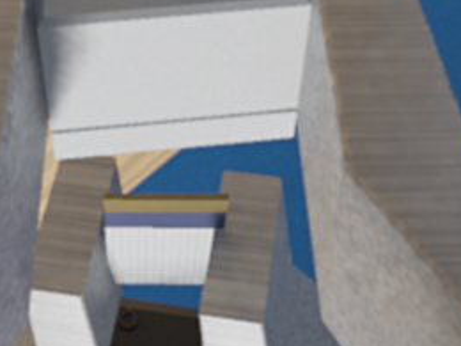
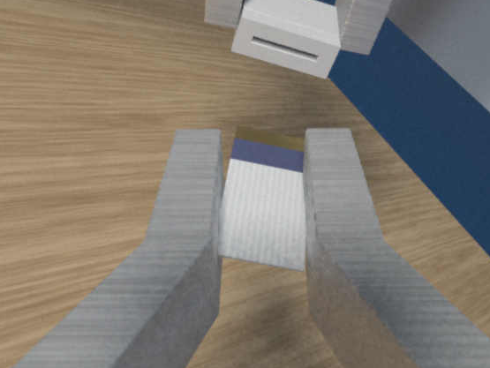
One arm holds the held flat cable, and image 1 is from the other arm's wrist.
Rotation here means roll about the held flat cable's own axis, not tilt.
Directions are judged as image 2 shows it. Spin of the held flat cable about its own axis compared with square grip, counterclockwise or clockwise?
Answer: Clockwise

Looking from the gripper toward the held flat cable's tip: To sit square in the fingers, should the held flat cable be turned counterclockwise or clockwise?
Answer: Counterclockwise

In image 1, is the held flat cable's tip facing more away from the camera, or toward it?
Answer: Toward
